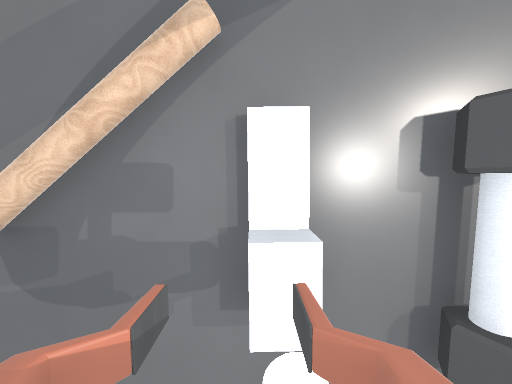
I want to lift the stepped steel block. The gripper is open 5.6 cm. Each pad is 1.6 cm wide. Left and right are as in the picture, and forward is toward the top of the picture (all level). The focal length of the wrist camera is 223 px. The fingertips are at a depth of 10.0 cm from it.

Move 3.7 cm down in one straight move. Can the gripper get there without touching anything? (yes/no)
no

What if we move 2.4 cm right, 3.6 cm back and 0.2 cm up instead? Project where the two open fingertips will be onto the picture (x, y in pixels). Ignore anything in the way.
[221, 381] and [344, 379]

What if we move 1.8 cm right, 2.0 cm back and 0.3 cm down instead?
[210, 339] and [329, 337]
